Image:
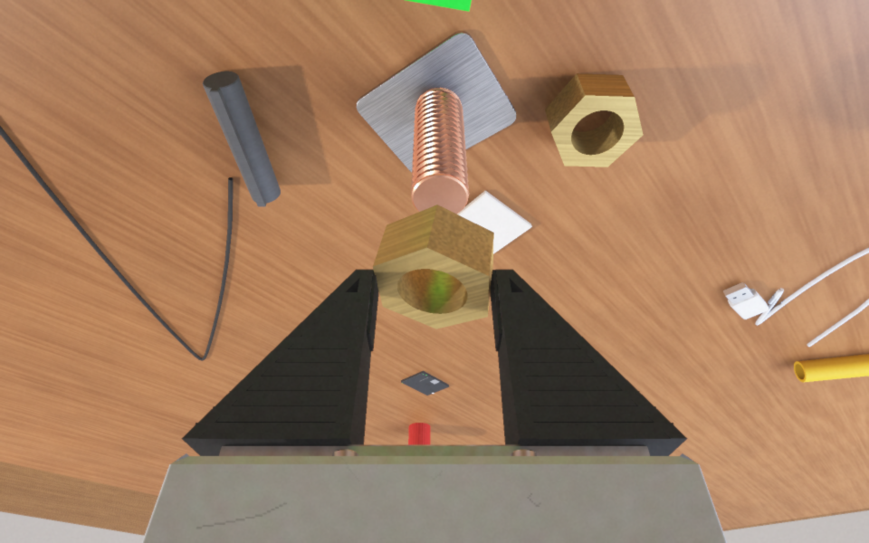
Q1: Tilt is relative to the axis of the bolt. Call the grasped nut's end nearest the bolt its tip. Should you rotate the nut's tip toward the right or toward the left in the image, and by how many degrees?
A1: Toward the left, 10°

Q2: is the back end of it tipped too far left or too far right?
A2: left

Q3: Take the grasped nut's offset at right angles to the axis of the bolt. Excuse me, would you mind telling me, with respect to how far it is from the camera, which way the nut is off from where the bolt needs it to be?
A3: Too far from the camera
